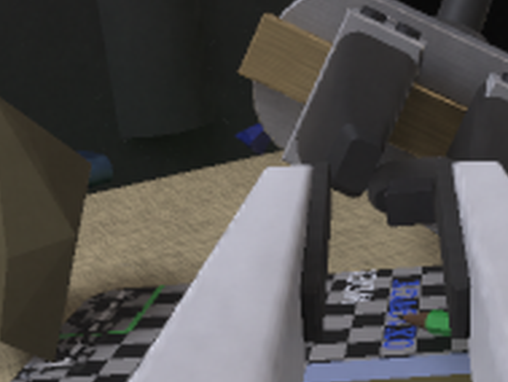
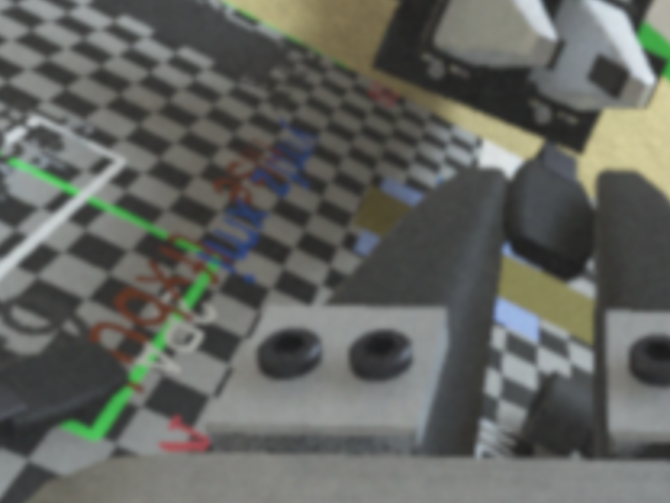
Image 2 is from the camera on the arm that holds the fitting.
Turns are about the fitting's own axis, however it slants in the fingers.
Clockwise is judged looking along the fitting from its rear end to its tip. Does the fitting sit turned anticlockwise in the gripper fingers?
no
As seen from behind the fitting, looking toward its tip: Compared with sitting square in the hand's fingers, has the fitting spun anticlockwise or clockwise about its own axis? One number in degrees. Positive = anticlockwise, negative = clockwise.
-30
